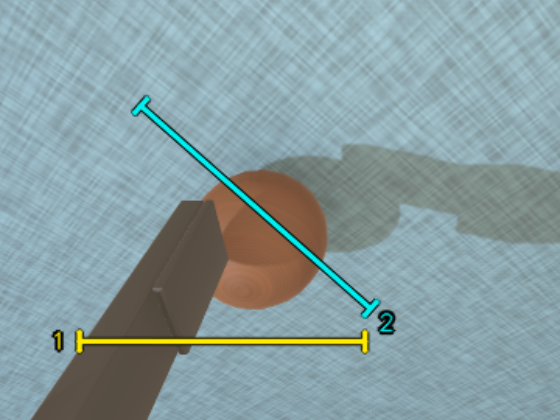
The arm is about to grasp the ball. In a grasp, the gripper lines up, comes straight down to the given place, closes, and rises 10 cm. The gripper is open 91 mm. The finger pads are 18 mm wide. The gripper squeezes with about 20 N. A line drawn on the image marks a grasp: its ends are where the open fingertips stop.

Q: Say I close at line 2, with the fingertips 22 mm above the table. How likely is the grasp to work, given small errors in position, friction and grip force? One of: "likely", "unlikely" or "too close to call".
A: likely
